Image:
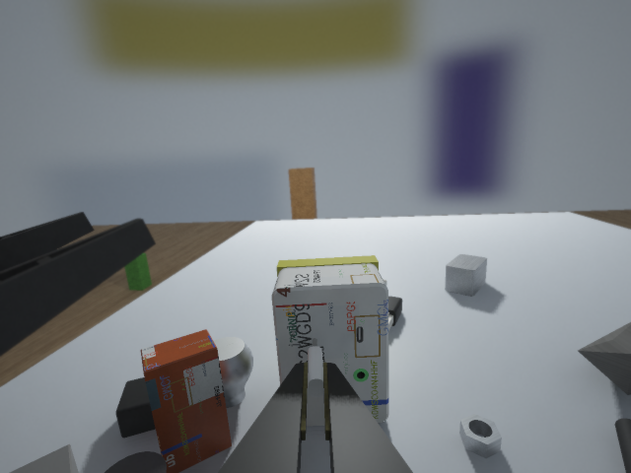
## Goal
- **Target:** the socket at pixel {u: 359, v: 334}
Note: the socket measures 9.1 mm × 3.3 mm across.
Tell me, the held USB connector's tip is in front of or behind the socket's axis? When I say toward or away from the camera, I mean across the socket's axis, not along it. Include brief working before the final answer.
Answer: Tip at (314, 344), socket at (359, 334)
Gap along the axis ≈ 2.4 mm
Pushed straight in, it lands at (314, 341)
Its miss has a component of 2.3 px away from the viewer
Scale that way ≈ 1.79 px/mm
Offset = 2.3 / 1.79 = 1.3 mm
Answer: behind
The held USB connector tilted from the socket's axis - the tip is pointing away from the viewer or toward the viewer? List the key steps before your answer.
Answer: Tip at (314, 344)
20 mm back along its center line: (315, 377)
If it were straight, that would be at (314, 370)
The difference has a component of 7.0 px away from the viewer
At about 2.0 px/mm, that's 7.0 / 2.0 = 3.5 mm
Its rear end leans asin(3.5 / 20) = 10° that way, so its tip points toward the viewer
Answer: toward
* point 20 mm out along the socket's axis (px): (365, 359)
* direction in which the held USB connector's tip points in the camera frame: [-0.03, -0.41, 0.91]
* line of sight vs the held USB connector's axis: 43 degrees
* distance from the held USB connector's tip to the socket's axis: 22.9 mm
